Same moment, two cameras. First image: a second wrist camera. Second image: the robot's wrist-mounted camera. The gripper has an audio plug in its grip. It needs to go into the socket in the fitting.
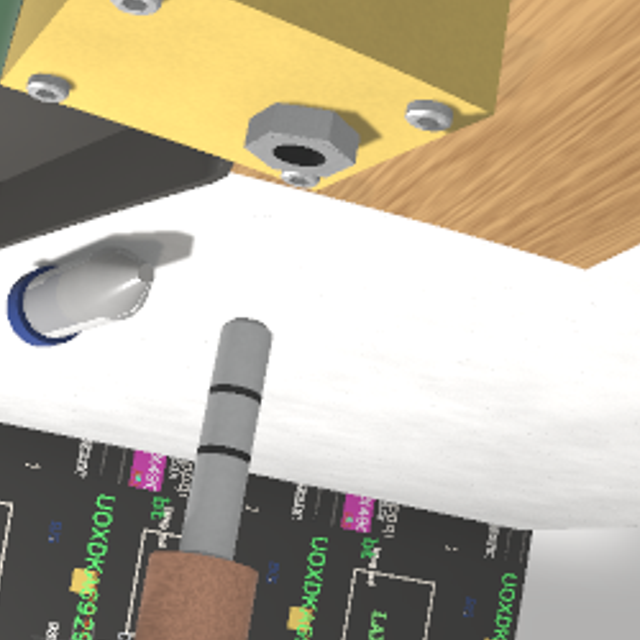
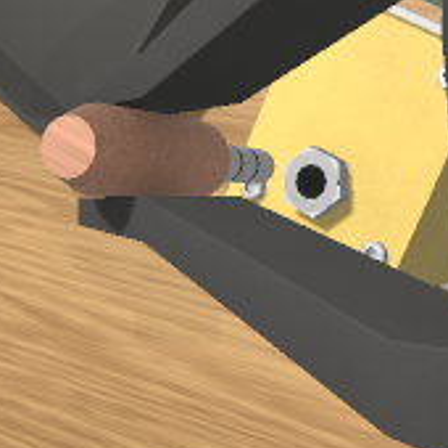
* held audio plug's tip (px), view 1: (248, 324)
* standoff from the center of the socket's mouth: 23.7 mm
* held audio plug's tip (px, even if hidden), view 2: (260, 166)
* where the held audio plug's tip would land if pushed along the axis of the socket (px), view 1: (283, 148)
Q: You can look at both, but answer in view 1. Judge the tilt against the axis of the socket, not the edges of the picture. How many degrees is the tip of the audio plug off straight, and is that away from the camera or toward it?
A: 8°, away from the camera
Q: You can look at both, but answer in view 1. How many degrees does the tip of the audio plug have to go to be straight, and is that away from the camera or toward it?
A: 8°, toward the camera
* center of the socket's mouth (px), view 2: (311, 181)
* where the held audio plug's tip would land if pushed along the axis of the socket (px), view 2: (317, 171)
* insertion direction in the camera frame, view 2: [0.67, 0.00, 0.75]
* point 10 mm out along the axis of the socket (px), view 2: (287, 180)
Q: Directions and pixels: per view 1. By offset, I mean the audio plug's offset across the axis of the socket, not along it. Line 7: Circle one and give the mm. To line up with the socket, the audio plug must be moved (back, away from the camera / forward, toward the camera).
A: Back, away from the camera, 1.5 mm
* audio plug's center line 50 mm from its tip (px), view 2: (137, 153)
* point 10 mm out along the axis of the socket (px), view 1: (285, 227)
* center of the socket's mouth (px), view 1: (299, 155)
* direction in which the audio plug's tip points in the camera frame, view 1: [0.15, -0.97, 0.20]
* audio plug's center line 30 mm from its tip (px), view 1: (204, 564)
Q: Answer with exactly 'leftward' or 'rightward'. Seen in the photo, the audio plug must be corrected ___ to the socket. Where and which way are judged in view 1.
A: rightward
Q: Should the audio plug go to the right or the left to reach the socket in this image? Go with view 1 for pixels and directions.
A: The right
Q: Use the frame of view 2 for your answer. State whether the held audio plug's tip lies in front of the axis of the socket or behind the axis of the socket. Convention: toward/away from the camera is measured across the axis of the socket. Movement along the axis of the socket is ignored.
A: in front
